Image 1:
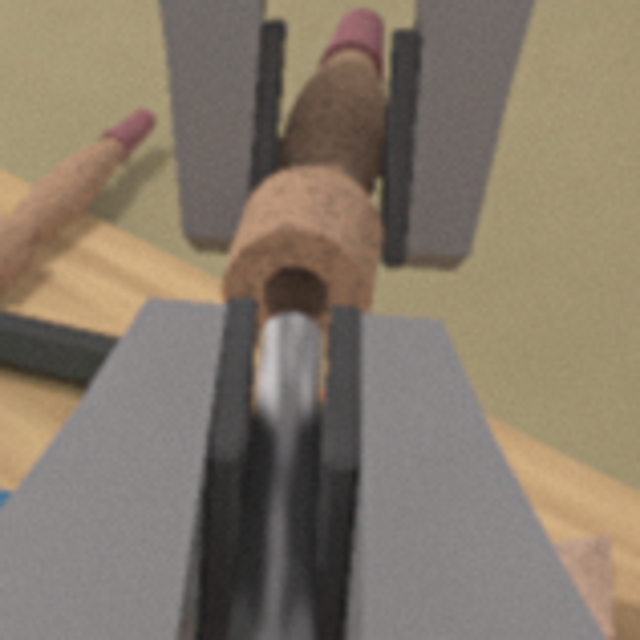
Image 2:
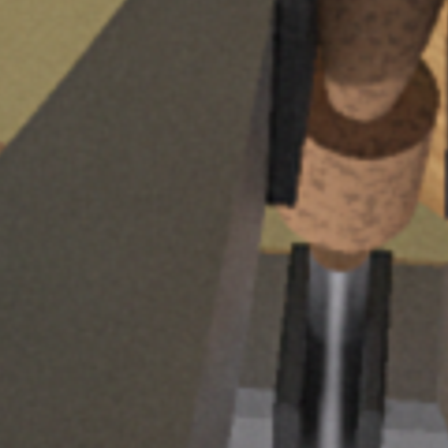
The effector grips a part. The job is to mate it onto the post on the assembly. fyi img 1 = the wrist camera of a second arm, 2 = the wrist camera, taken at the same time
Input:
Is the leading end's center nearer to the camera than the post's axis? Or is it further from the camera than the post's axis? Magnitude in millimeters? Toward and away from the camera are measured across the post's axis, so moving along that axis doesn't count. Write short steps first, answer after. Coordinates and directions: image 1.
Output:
Image 1: leading end at (295, 295), post at (291, 343)
Image 2: leading end at (344, 185), post at (340, 245)
Let g be the gap along the axis, d the offset away from image 1's camera, and s the offset to the right in image 1
s ≈ 0.1 mm
In image 1 it looks 3.9 mm out along the axis: 0.47 g - 0.88 d = 3.9
In image 2 it looks 4.7 mm out along the axis: 0.56 g + 0.83 d - 0.02 s = 4.7
Solving: g = 8.4 mm, d = 0.0 mm
Final answer: 0.0 mm
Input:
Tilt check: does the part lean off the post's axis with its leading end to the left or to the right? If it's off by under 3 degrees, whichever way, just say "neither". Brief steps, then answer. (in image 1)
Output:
Leading end at (295, 295)
50 mm back along its center line: (348, 83)
If it were straight, that would be at (311, 85)
The difference has a component of 37.5 px to the right
At about 9.36 px/mm, that's 37.5 / 9.36 = 4.0 mm
Its back end leans asin(4.0 / 50) = 5° that way, so its leading end points to the left
Final answer: Left
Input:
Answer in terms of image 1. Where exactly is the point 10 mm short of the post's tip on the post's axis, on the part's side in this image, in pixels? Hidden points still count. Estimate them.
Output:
(295, 286)
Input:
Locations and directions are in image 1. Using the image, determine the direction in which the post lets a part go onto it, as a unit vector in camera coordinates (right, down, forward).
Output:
[-0.04, 0.33, -0.94]
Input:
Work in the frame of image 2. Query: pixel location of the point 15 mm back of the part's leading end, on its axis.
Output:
(365, 70)
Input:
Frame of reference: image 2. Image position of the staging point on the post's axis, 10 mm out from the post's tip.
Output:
(344, 173)
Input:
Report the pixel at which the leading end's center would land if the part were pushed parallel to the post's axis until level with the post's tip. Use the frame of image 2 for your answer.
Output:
(340, 245)
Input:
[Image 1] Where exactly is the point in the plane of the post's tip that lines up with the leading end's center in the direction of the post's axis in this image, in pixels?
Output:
(292, 343)
